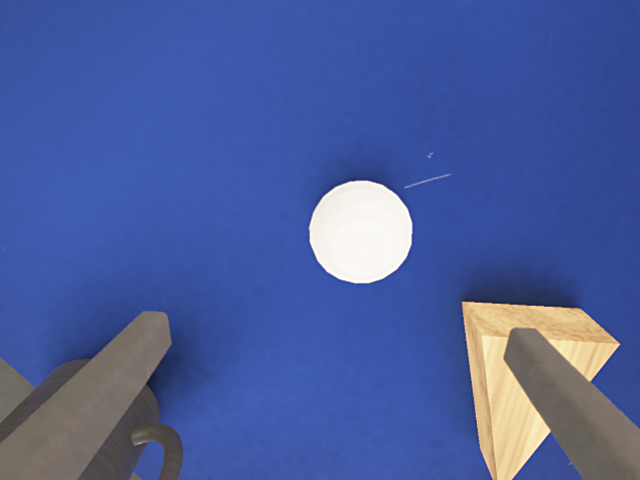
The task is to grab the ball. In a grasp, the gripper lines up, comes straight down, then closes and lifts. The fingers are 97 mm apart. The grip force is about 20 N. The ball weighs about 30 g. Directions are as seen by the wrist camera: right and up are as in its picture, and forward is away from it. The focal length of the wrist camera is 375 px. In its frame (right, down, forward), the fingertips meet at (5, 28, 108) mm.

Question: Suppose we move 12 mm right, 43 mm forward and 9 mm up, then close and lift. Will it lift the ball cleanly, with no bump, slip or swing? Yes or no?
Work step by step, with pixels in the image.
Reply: Open fingertips: (241, 281) and (482, 291)
Their height above the table: 49 mm
Way in: clear.
Between the pads: nothing. They close 5 mm short of it.
Answer: No
